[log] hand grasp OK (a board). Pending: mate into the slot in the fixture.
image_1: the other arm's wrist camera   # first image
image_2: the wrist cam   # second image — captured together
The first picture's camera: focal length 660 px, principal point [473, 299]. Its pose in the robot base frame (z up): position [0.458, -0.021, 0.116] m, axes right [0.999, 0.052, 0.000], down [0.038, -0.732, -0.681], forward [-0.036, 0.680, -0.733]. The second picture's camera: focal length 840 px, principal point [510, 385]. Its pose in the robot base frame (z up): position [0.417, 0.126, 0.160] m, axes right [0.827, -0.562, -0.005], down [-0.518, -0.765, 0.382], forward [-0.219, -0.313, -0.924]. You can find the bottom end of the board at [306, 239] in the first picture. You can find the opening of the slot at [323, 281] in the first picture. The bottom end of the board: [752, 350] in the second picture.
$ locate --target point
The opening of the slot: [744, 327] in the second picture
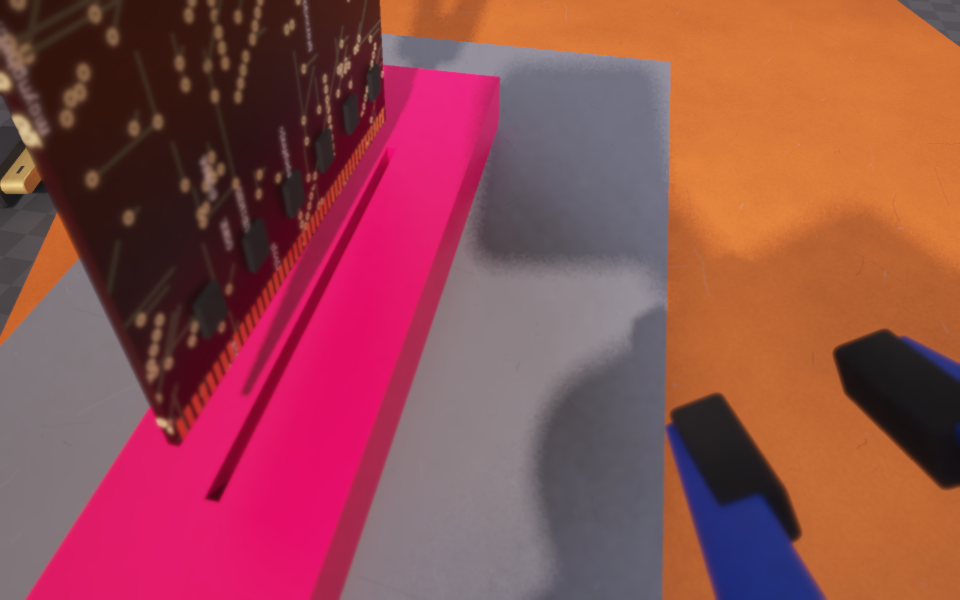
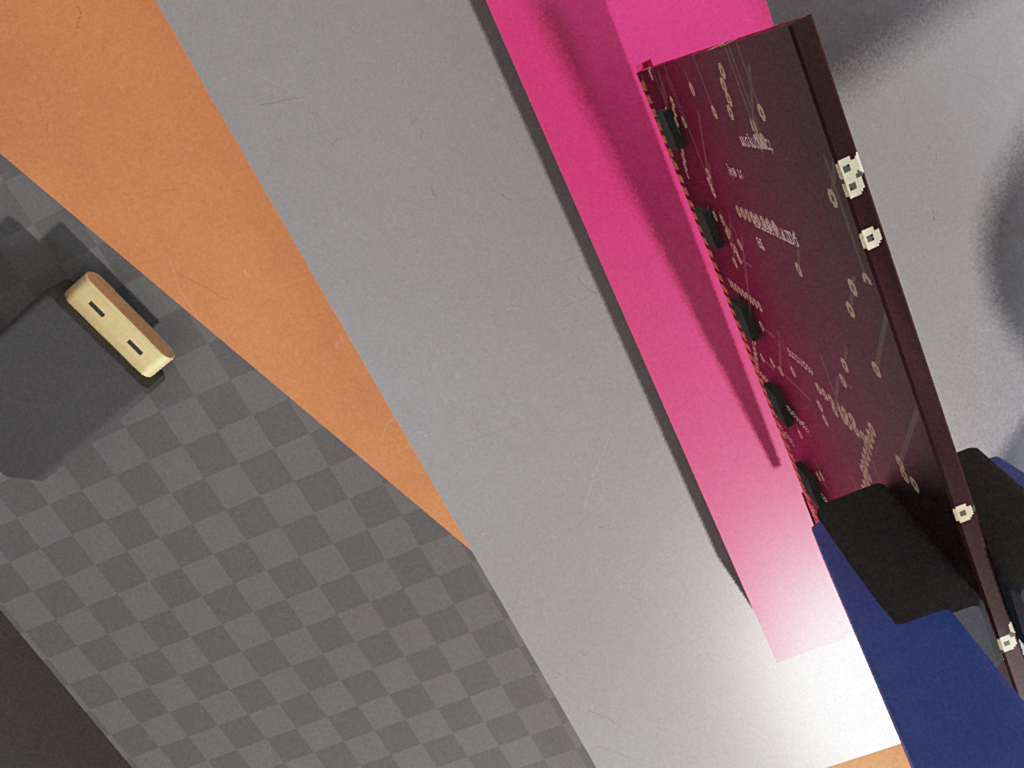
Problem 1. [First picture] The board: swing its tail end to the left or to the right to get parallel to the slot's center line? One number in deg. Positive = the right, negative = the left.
-3.7
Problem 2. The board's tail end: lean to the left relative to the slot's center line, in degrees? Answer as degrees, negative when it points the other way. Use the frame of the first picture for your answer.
-3.7
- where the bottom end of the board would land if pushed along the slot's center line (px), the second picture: [735, 329]
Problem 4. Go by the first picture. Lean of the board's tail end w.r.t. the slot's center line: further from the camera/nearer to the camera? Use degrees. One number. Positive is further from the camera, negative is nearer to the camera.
2.4
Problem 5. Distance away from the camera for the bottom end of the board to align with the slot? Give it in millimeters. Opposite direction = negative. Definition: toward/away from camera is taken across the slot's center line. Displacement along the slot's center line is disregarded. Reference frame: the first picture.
-1.0
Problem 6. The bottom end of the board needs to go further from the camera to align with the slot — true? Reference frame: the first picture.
no
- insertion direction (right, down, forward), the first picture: [0.00, 0.68, 0.73]
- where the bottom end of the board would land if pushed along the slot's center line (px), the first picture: [316, 279]
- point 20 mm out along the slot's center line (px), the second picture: [779, 370]
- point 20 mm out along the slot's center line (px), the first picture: [304, 200]
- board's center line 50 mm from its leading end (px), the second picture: [886, 484]
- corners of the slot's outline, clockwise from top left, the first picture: [385, 150], [395, 151], [223, 493], [208, 489]
